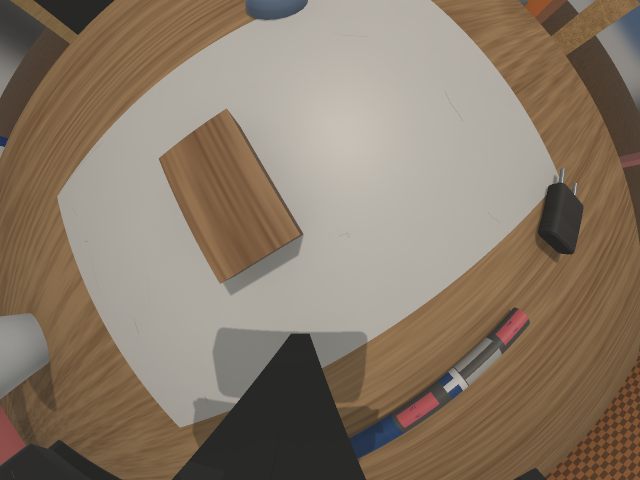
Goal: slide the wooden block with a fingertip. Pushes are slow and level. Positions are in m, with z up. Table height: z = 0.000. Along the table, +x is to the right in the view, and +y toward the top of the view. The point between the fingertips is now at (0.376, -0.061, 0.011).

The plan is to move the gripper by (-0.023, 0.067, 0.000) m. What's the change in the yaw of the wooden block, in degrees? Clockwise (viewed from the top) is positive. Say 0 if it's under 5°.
-9

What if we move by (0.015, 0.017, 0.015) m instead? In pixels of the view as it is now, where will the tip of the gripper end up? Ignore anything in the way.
(335, 319)
